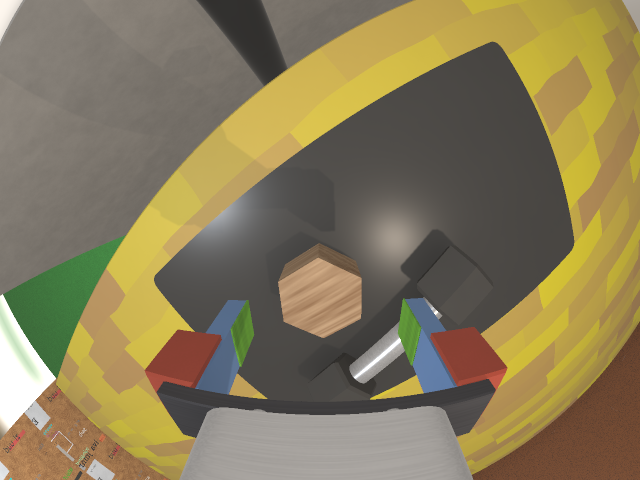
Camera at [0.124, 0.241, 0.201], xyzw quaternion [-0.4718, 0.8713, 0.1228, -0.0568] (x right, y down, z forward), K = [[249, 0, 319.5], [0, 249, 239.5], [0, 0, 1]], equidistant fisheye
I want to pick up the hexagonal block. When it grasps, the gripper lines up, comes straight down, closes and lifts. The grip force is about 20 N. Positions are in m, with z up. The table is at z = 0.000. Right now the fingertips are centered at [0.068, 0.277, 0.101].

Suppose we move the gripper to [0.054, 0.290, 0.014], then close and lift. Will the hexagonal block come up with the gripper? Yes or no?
Yes

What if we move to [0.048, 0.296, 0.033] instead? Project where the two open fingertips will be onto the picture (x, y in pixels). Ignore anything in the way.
[272, 299] and [366, 298]

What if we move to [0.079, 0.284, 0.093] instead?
[232, 299] and [374, 299]

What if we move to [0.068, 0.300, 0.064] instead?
[240, 301] and [352, 302]

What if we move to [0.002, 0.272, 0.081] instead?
[331, 367] and [435, 358]
